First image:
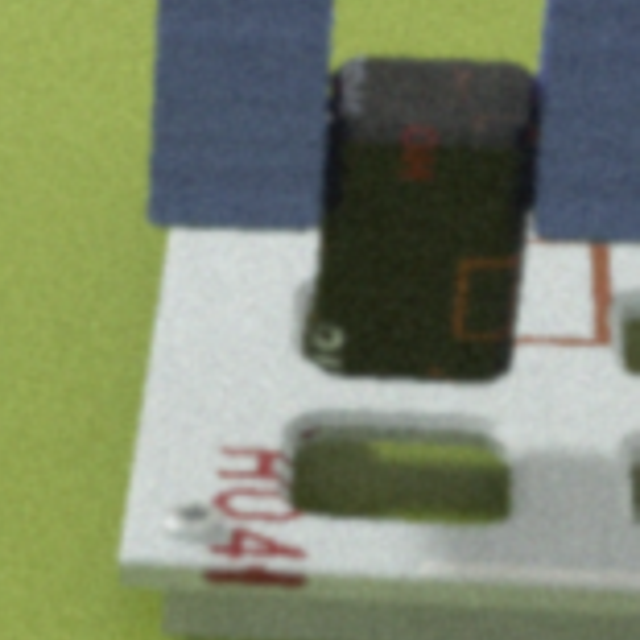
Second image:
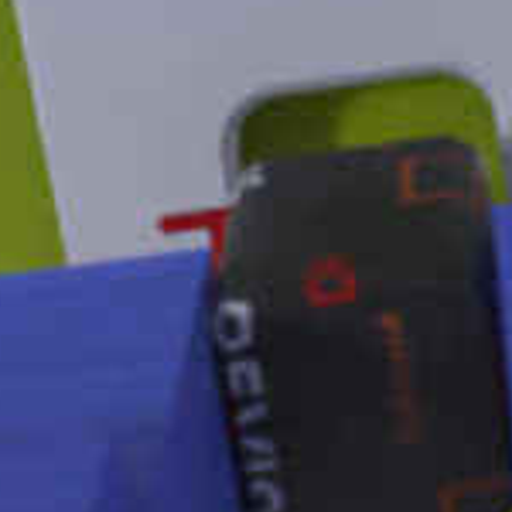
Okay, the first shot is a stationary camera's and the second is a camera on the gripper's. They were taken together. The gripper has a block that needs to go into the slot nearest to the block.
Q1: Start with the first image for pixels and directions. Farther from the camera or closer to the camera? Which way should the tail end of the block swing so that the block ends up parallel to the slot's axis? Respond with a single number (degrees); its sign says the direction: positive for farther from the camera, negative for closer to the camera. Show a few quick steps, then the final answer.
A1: If it were straight, the block would be seen about 64° from end-on
It's seen about 64° from end-on
Its tail end leans 64 - 64 = 0°
=> 0

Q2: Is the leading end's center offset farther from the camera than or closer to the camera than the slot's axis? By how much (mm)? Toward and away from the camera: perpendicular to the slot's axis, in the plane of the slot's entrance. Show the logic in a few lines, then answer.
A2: The first image: leading end at (410, 343), slot at (401, 465)
The second image: leading end at (372, 260), slot at (377, 210)
Let g be the gap along the axis, d the offset away from the first image's camera, and s the offset to the right in the first image
s ≈ -0.1 mm
In the first image it looks 10.1 mm out along the axis: 0.88 g + 0.47 d = 10.1
In the second image it looks 3.2 mm out along the axis: 0.37 g - 0.92 d - 0.14 s = 3.2
Solving: g = 11.0 mm, d = 0.9 mm
=> Farther, 0.9 mm

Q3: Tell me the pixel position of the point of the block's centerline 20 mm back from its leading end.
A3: (432, 118)

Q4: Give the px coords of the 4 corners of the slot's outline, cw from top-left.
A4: (295, 411), (511, 421), (513, 523), (287, 510)

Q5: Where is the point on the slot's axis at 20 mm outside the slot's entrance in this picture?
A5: (419, 247)

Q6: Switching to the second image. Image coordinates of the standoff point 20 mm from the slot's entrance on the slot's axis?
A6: (373, 332)

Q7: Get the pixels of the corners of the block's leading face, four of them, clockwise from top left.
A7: (243, 172), (467, 140), (497, 345), (280, 375)

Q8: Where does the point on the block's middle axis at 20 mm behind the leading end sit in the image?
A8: (371, 400)

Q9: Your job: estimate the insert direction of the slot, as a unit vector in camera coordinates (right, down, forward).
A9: [0.00, -0.29, 0.96]

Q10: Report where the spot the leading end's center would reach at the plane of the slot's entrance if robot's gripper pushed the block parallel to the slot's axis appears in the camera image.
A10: (374, 198)

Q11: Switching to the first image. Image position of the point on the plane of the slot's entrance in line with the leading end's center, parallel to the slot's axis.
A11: (400, 460)
